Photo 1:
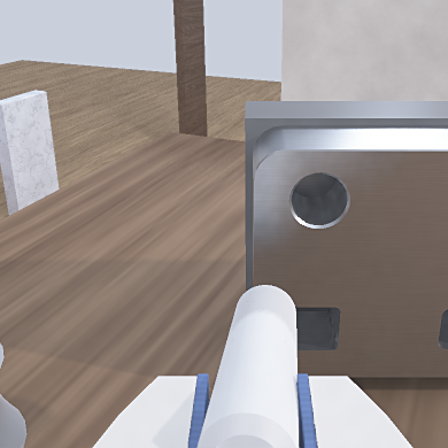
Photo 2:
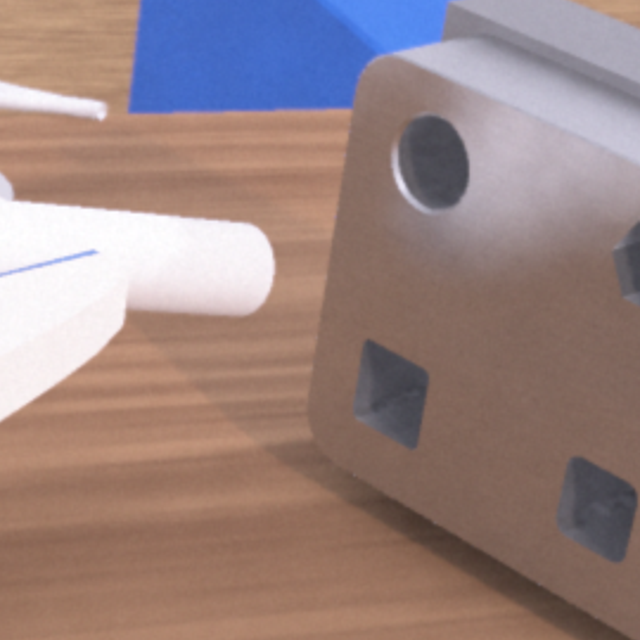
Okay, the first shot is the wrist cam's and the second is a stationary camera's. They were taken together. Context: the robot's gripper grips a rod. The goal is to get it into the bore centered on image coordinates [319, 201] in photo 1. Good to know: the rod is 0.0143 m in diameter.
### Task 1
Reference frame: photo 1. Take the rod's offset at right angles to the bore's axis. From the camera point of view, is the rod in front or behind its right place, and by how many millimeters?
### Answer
Behind, 16.8 mm
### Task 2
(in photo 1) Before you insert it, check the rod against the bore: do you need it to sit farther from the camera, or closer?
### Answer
Closer
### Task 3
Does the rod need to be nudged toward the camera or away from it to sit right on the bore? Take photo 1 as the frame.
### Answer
Toward it
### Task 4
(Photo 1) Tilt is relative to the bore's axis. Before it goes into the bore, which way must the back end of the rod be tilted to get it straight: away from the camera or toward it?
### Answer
The back end must be tilted 15° away from the camera.
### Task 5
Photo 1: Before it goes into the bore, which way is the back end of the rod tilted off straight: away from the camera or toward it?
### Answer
The back end is tilted 15° toward the camera.
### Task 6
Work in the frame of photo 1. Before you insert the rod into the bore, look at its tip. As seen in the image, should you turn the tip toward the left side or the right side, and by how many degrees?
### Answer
The left side, 2 degrees
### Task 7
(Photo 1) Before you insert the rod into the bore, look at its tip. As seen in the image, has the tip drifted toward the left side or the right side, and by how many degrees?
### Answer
The right side, 2 degrees
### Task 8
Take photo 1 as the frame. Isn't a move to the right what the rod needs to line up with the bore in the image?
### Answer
Yes
